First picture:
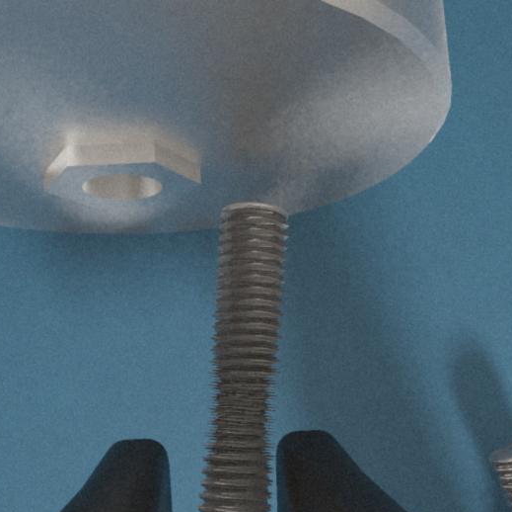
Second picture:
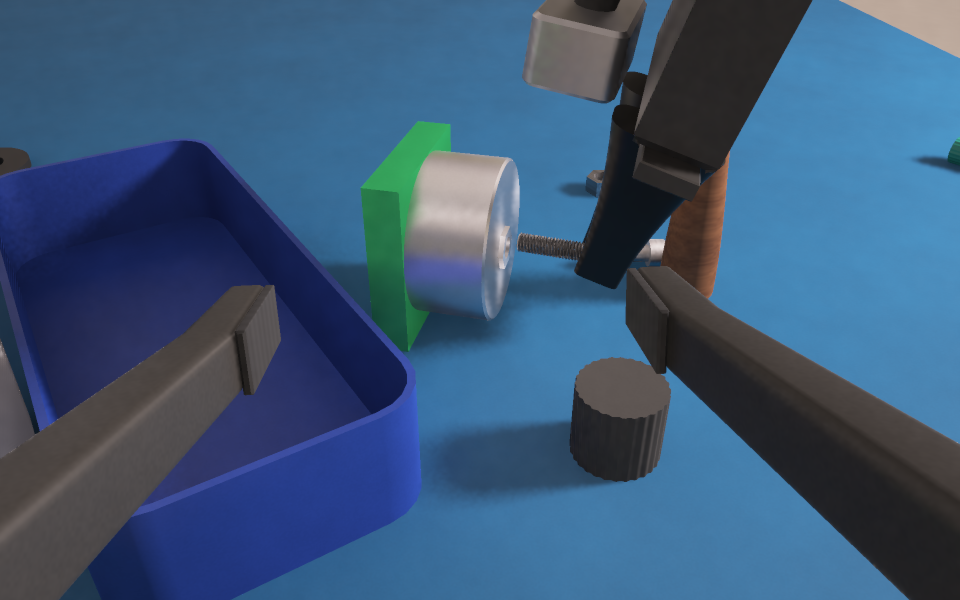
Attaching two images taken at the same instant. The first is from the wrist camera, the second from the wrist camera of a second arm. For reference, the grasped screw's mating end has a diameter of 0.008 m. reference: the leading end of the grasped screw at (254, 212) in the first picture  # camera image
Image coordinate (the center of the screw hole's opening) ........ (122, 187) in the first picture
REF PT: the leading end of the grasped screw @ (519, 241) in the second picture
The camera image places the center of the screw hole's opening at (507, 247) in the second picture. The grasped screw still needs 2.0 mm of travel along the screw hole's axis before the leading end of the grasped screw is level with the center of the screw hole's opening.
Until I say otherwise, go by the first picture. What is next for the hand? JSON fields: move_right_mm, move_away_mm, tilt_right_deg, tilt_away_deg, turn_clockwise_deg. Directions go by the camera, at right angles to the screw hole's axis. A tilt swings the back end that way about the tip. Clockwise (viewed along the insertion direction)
{"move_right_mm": -14.4, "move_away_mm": -4.6, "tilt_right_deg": 7, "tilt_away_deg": 2, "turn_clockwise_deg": 0}
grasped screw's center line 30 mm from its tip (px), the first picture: (236, 484)
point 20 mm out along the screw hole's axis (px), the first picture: (127, 377)
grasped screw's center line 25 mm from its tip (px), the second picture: (579, 251)
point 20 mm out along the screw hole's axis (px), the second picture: (558, 254)
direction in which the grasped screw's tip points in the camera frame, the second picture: [-0.93, -0.17, 0.32]
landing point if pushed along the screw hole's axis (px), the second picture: (514, 241)
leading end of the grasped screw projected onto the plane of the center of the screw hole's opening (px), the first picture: (253, 195)
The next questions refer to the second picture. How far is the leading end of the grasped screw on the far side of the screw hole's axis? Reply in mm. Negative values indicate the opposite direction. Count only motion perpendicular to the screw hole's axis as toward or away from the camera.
+14.9
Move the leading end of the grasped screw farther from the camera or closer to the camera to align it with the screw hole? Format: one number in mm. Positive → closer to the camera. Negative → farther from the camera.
+14.9
